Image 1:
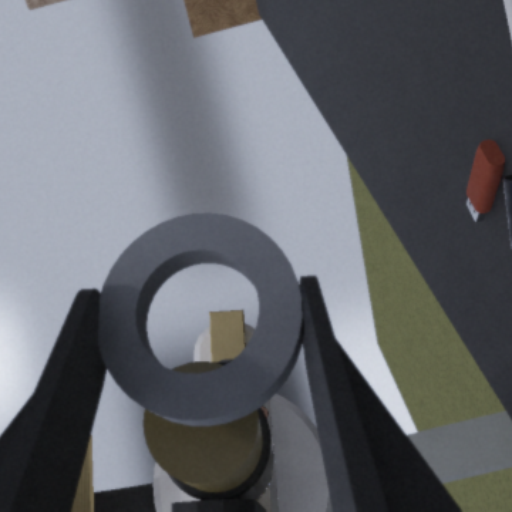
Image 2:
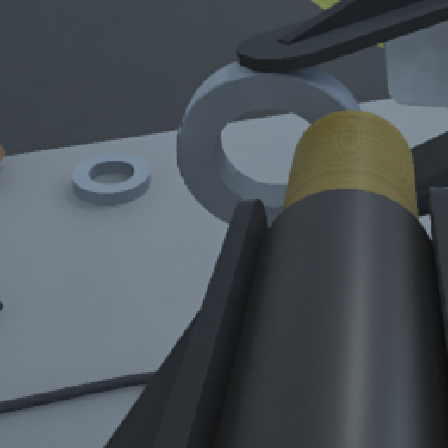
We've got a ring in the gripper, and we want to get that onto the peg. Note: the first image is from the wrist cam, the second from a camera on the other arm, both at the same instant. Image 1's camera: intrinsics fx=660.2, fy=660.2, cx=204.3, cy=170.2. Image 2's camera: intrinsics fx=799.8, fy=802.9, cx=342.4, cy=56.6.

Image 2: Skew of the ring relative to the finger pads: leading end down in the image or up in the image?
Down

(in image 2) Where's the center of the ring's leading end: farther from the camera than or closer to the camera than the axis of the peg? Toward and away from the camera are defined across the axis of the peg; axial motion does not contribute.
Farther

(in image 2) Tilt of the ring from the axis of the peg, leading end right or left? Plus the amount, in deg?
1 degree right

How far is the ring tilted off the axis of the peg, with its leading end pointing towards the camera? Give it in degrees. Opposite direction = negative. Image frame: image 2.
-6
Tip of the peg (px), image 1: (200, 419)
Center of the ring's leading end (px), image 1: (204, 320)
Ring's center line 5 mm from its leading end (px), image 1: (198, 312)
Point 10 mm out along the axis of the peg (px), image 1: (193, 410)
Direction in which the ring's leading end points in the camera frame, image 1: [0.20, 0.46, 0.86]
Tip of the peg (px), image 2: (352, 165)
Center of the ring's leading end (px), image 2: (271, 159)
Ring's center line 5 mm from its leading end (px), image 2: (274, 144)
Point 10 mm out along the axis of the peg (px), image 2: (354, 139)
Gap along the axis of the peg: 8 mm
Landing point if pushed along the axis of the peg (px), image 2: (265, 182)
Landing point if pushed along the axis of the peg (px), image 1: (209, 332)

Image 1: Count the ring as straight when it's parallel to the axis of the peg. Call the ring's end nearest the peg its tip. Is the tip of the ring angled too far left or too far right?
Too far right

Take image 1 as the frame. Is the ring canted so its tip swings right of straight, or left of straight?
Right
